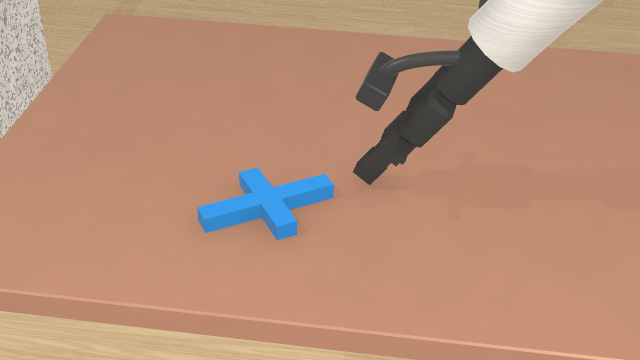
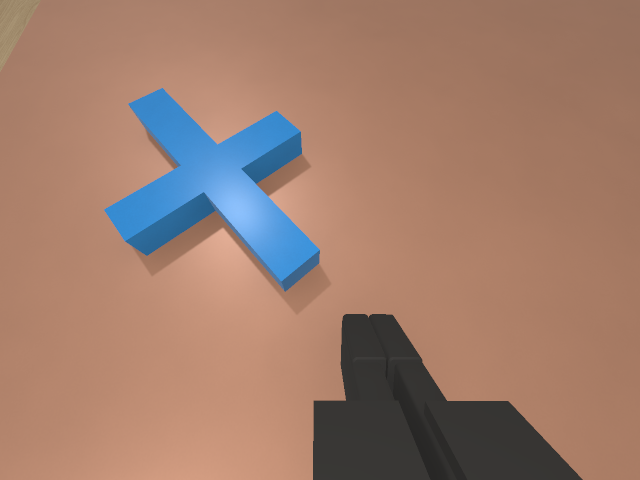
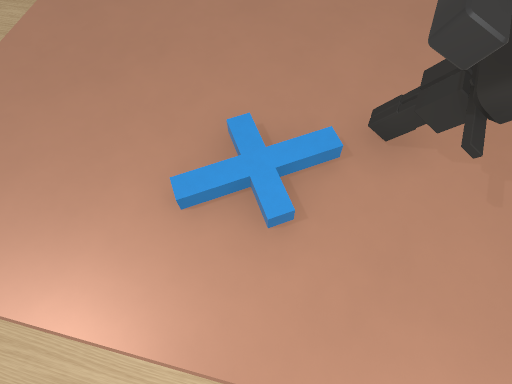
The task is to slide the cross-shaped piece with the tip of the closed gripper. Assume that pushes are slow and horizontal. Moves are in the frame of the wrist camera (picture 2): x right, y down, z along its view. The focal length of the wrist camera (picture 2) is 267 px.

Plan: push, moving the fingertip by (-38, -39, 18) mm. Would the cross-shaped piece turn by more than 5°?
No
